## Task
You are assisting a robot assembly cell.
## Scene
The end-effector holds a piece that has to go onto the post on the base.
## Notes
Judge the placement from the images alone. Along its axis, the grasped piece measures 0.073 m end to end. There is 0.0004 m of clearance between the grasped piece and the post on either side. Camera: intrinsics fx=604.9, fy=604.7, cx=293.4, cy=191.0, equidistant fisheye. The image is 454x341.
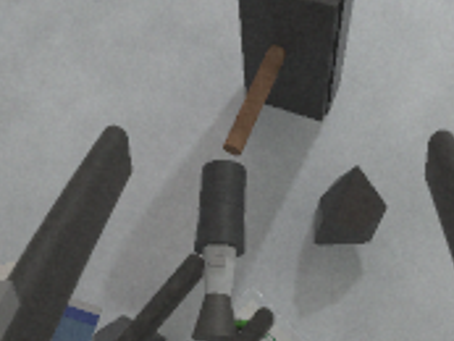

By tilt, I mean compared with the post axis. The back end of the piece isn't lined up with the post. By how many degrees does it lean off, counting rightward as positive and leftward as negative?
+18°
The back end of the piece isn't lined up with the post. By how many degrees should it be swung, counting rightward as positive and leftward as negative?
-18°
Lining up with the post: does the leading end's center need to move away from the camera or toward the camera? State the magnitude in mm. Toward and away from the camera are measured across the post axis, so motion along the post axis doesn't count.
Can't tell exactly from this view: probably between 6.0 mm toward and 6.0 mm away. I'd look again from closer, or from another side.
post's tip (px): [232, 150]
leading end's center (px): [224, 169]
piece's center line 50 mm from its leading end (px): [218, 282]
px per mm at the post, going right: 2.3
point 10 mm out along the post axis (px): [223, 169]
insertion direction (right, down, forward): [0.33, -0.86, 0.39]
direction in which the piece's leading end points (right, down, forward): [0.00, -0.91, 0.42]
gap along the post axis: 9.1 mm
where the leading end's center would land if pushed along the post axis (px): [232, 152]
